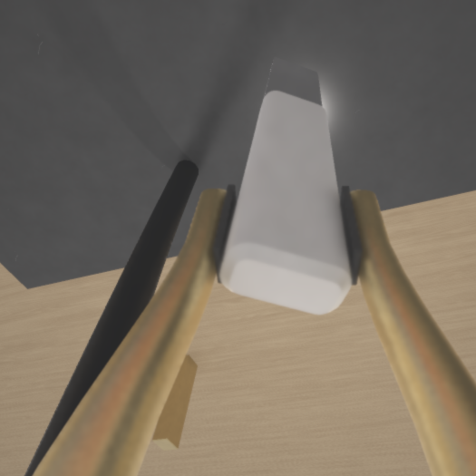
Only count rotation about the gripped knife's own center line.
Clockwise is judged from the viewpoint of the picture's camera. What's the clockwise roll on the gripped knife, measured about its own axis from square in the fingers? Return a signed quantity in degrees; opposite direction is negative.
18
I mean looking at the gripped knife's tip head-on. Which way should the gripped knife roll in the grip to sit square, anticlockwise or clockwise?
Clockwise
